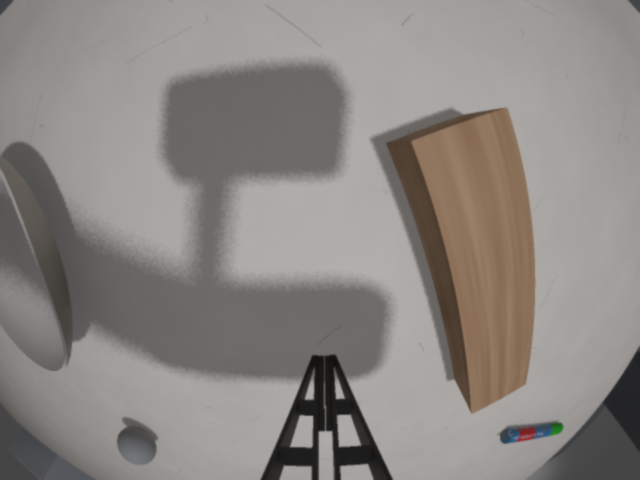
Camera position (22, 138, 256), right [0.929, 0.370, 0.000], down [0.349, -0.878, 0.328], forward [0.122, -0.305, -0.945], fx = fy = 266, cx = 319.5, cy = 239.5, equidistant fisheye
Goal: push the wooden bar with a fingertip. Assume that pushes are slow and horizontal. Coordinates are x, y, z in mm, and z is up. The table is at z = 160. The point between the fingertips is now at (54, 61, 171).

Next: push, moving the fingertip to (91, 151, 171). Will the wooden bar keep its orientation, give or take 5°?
No.
